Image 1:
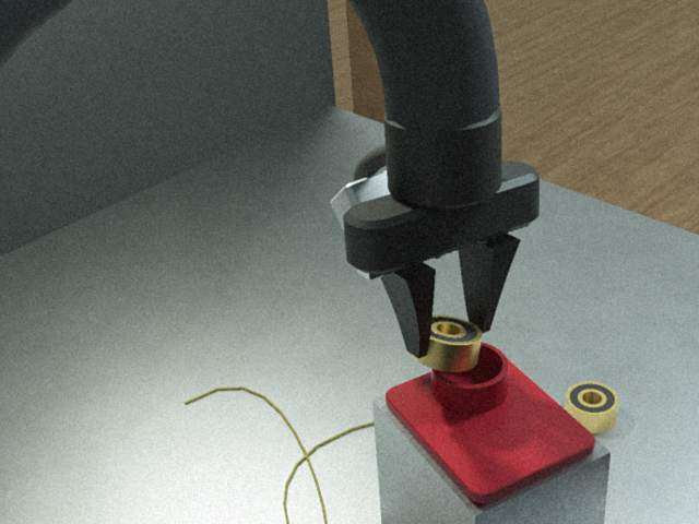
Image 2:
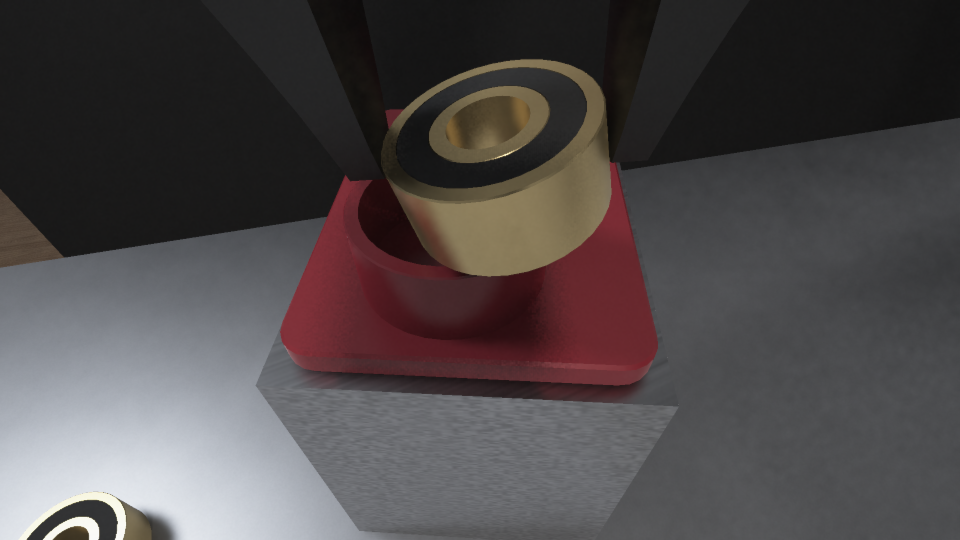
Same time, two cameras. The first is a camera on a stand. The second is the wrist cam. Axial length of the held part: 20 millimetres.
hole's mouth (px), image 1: [469, 363]
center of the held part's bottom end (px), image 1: [444, 356]
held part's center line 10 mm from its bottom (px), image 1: [446, 342]
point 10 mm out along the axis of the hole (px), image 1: [469, 351]
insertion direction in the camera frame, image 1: [0.07, 0.84, 0.54]
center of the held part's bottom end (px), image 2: [509, 197]
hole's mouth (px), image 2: [448, 201]
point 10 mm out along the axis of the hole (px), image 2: [445, 166]
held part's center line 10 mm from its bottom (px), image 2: [498, 161]
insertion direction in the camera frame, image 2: [0.01, 0.68, 0.73]
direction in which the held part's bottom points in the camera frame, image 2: [0.26, 0.62, 0.74]
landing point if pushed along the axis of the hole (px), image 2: [508, 224]
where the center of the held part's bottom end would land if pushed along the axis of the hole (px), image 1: [444, 365]

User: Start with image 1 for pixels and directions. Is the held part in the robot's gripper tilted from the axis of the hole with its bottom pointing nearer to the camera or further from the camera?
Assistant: nearer

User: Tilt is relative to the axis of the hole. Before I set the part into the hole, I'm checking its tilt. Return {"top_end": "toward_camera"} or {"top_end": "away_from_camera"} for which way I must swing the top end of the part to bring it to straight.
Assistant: {"top_end": "toward_camera"}

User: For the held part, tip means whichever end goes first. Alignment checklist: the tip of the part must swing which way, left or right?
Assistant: right

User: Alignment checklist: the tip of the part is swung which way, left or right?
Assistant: left

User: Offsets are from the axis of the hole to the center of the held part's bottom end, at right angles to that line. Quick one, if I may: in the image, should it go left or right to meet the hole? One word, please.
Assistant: right

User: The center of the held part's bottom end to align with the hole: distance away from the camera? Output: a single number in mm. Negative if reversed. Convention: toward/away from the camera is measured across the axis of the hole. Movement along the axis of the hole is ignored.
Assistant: 1.5

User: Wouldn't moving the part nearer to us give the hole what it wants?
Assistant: No
